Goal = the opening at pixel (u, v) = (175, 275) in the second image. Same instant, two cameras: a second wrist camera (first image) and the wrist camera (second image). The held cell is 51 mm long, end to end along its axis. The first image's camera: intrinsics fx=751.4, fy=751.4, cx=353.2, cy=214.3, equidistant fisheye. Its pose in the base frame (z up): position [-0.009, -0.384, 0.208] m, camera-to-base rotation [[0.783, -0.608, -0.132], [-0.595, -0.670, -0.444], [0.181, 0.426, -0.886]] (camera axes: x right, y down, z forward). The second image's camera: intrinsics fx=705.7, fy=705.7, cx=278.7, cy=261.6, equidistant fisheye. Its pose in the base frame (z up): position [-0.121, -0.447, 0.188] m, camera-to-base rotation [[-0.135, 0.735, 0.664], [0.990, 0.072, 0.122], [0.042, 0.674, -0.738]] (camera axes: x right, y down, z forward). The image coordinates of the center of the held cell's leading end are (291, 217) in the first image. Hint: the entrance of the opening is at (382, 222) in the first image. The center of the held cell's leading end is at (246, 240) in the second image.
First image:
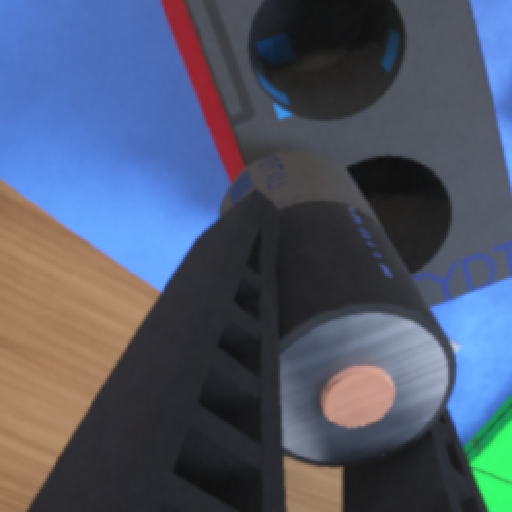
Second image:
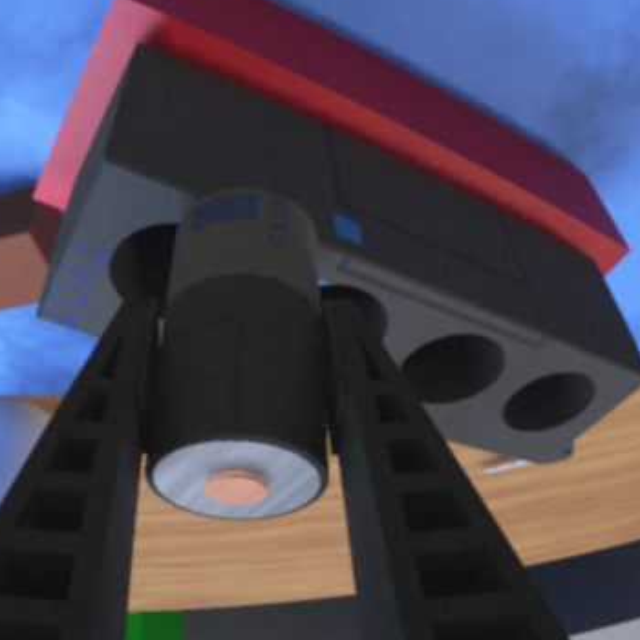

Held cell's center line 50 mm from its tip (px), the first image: (357, 393)
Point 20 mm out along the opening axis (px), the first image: (409, 275)
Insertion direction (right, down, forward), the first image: [-0.18, -0.43, 0.89]
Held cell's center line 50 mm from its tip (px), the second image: (236, 483)
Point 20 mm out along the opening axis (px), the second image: (168, 352)
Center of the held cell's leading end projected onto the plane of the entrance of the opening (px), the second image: (246, 235)
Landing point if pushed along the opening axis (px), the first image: (290, 213)
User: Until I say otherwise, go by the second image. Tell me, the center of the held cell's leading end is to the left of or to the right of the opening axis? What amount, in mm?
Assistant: Right, 13.3 mm
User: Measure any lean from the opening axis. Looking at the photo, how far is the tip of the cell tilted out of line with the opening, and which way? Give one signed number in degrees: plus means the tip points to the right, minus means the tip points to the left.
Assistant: 2°
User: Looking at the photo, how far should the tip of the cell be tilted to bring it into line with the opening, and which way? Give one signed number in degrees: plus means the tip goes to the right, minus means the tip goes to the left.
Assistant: -2°
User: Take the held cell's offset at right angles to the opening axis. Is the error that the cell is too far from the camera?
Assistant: No
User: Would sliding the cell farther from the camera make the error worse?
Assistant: No
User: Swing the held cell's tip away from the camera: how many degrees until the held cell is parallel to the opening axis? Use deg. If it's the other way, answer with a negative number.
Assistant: 2
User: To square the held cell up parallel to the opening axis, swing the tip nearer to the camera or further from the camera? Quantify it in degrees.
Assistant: Further, 2°
